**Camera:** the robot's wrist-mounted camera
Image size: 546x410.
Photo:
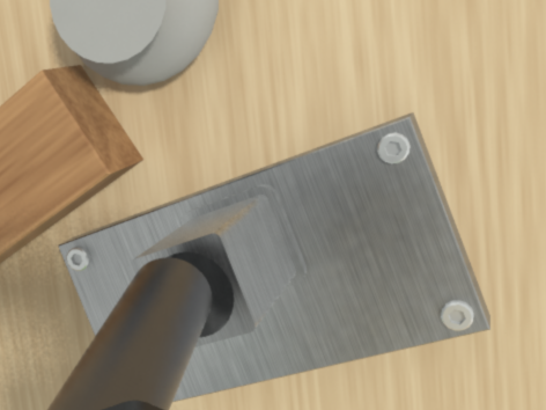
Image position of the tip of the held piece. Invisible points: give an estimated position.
[171, 294]
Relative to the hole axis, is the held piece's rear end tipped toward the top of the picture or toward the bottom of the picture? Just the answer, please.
Down
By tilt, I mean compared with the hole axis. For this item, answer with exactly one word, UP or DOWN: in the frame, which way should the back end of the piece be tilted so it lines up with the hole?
UP
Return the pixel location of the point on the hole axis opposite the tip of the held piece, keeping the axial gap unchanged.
[177, 306]
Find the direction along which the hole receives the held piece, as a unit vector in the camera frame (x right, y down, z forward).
[0.44, -0.24, 0.87]
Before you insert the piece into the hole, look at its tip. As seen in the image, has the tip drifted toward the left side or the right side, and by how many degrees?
The left side, 7.4 degrees
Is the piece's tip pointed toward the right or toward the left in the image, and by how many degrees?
Toward the left, 7.4°
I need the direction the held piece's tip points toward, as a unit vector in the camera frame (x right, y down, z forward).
[0.32, -0.35, 0.88]
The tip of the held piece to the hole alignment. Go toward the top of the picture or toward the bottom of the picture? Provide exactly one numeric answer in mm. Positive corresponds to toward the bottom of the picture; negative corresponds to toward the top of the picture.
2.5
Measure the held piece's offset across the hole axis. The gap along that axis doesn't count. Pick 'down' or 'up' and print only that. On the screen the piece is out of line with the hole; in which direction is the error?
up
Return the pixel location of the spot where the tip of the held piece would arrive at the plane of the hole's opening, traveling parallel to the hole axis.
[184, 283]
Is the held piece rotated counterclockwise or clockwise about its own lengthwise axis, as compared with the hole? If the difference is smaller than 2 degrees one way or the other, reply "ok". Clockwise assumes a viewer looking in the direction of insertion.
Counterclockwise
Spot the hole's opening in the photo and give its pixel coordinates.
[190, 295]
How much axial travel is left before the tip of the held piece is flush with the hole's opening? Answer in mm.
7.8 mm
